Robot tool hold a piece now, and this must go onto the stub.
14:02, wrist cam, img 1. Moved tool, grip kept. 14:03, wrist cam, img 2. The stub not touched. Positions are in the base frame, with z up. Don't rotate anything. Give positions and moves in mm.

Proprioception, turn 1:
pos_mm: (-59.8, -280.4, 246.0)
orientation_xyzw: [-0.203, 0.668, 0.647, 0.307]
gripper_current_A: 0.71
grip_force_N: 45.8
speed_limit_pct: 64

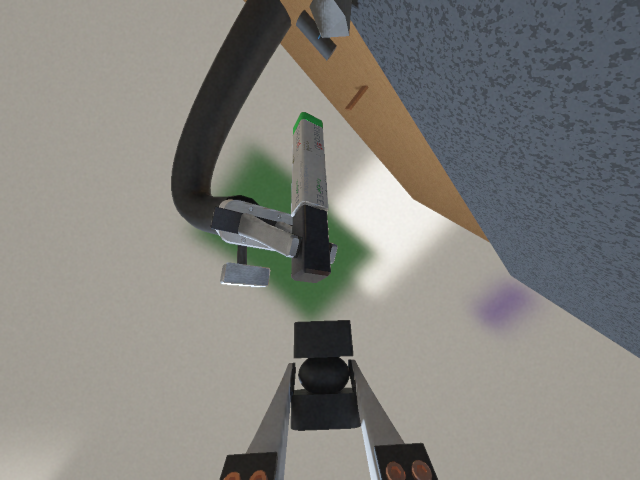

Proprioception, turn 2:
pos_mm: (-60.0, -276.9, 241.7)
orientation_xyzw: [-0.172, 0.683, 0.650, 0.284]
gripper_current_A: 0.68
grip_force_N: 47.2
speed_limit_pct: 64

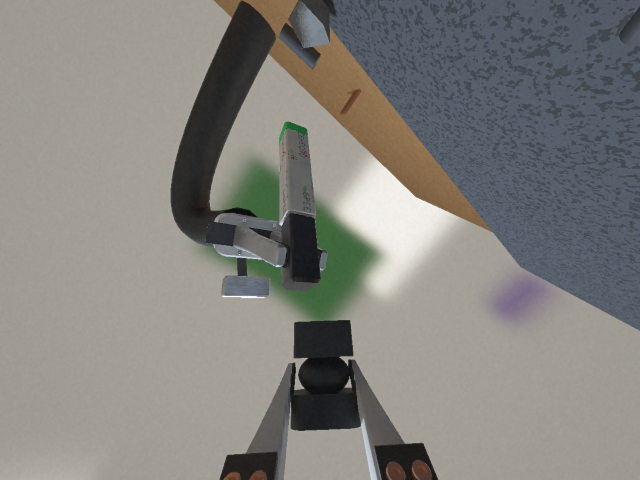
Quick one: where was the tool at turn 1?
(-59.8, -280.4, 246.0)

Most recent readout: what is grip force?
47.2 N
